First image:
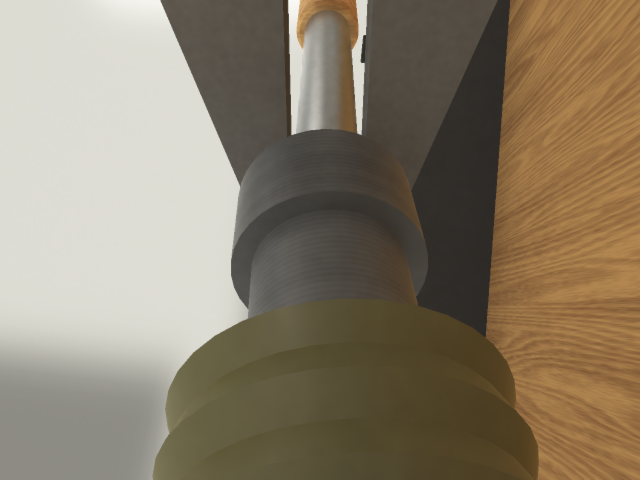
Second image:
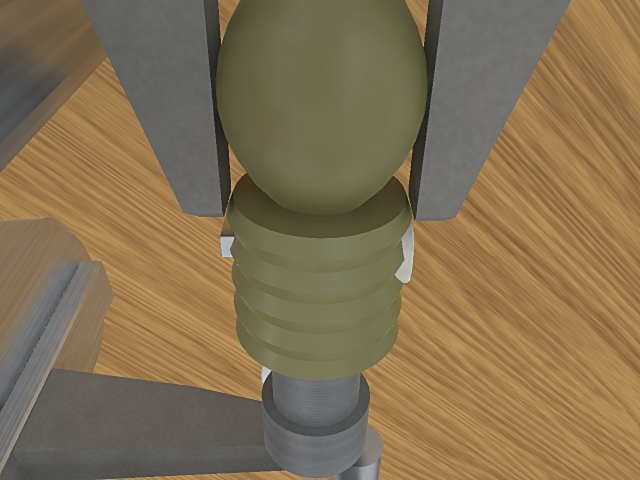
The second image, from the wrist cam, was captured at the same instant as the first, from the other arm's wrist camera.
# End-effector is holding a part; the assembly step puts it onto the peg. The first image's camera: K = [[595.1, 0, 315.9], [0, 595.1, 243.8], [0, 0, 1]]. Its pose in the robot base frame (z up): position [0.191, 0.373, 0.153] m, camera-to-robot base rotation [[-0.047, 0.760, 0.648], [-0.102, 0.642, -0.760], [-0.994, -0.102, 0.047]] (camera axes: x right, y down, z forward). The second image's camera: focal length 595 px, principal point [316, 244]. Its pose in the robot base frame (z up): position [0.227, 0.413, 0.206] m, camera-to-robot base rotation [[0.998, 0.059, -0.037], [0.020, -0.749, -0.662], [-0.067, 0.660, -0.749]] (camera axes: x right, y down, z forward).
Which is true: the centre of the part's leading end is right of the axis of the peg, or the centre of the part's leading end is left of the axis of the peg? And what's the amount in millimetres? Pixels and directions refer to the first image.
0 mm
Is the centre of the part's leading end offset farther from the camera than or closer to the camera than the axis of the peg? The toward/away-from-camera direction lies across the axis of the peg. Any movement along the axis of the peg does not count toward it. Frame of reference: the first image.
Closer
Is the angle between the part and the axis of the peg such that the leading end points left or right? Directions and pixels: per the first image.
Left
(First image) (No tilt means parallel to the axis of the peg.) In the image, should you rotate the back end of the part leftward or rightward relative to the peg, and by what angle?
Leftward, 3°
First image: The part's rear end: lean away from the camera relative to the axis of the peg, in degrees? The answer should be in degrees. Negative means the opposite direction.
-1
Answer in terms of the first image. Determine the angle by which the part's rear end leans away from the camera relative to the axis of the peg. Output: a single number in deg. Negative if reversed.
-1
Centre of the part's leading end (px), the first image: [324, 203]
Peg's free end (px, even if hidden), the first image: [325, 243]
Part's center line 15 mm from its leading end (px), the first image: [333, 321]
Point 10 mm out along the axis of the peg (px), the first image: [324, 313]
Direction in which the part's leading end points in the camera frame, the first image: [-0.03, -0.64, 0.77]
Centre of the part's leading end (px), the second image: [315, 434]
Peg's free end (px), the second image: [357, 444]
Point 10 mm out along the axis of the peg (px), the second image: [362, 403]
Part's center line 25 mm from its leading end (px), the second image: [317, 312]
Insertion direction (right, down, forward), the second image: [-0.03, 0.80, 0.60]
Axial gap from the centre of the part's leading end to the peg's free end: 2 mm
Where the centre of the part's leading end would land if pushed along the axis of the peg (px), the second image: [314, 443]
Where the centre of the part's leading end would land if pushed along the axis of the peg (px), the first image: [324, 188]
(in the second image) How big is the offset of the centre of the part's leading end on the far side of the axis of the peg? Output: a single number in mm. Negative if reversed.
-1
